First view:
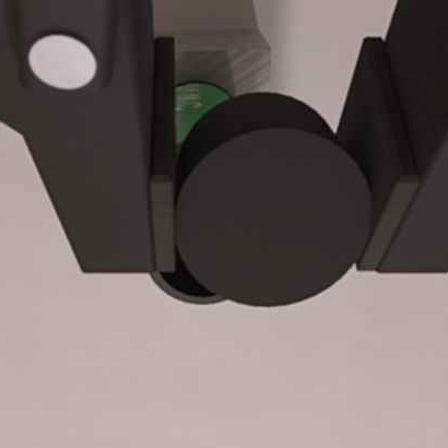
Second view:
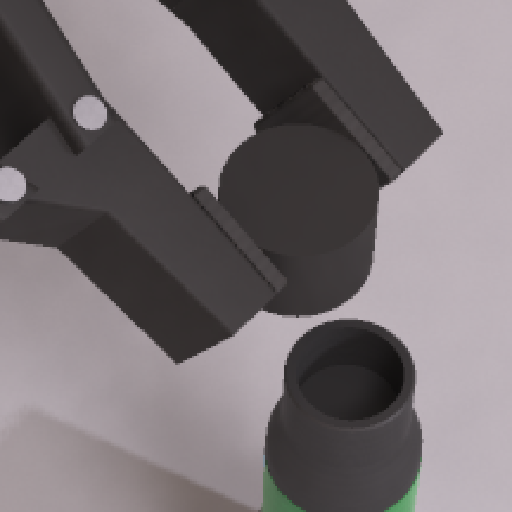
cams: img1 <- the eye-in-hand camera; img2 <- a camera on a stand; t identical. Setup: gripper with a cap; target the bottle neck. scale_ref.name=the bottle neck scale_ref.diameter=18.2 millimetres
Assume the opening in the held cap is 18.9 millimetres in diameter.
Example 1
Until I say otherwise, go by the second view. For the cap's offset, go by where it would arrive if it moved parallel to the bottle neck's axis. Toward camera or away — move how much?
14.9 mm toward the camera.

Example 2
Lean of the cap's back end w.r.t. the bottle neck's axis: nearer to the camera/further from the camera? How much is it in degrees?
0.0°

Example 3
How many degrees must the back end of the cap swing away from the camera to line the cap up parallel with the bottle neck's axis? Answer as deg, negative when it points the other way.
0.0

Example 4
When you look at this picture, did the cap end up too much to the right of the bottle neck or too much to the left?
left

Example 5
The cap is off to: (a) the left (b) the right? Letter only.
a
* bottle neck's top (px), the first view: (203, 256)
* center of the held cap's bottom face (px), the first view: (257, 173)
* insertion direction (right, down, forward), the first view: [0.00, -0.49, 0.87]
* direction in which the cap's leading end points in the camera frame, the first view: [0.00, -0.49, 0.87]
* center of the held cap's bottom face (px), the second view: (295, 252)
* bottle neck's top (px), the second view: (350, 373)
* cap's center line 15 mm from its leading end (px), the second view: (299, 190)
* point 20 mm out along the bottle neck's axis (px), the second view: (357, 295)
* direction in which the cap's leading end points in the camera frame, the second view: [-0.02, 0.52, 0.85]
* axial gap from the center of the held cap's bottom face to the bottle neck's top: 6.6 mm
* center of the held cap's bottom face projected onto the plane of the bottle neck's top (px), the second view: (294, 278)
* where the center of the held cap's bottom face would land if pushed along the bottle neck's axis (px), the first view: (253, 156)
